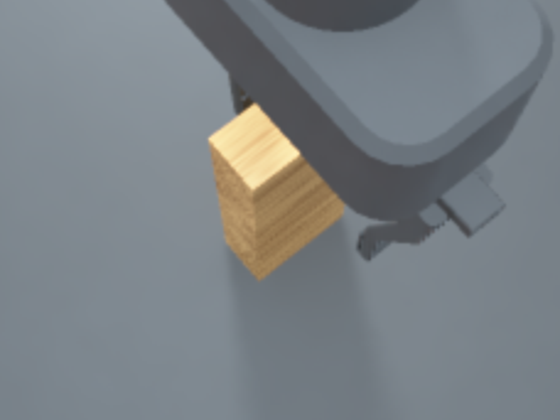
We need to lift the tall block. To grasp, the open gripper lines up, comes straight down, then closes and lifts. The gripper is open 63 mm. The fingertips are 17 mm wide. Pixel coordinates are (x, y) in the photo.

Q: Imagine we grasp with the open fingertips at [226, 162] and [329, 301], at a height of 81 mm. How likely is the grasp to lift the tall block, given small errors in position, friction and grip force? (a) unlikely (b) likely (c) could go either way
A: c
